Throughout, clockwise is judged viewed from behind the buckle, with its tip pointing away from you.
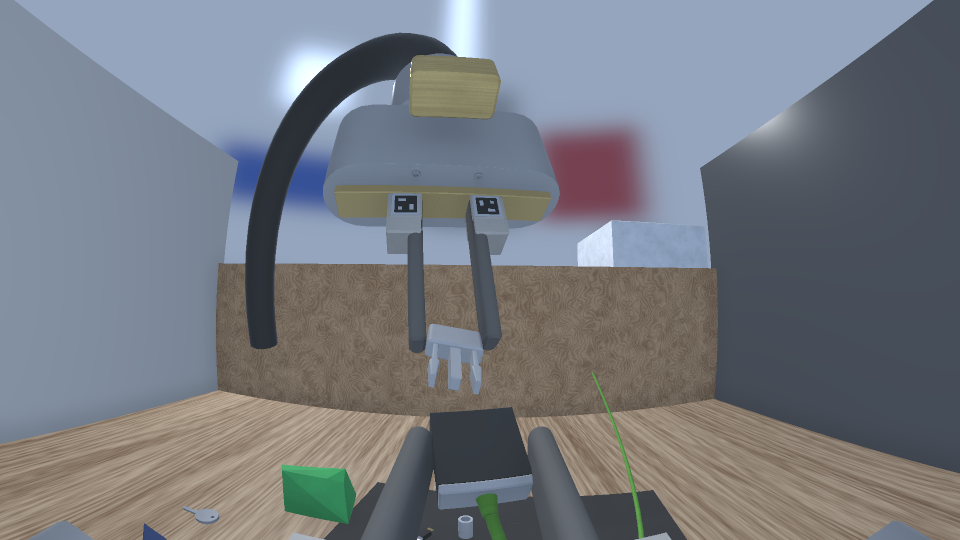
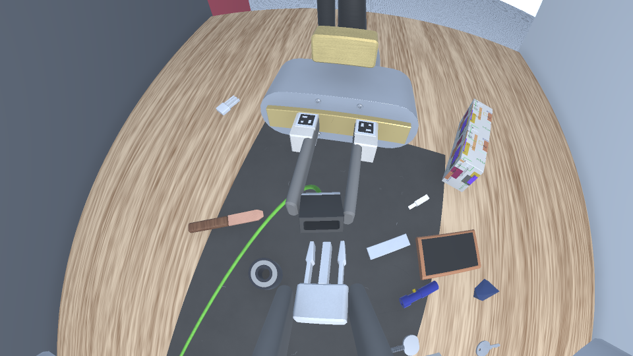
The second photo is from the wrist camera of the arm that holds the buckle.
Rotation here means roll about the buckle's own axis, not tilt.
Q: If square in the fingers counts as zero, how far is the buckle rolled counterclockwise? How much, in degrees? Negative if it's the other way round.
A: 10
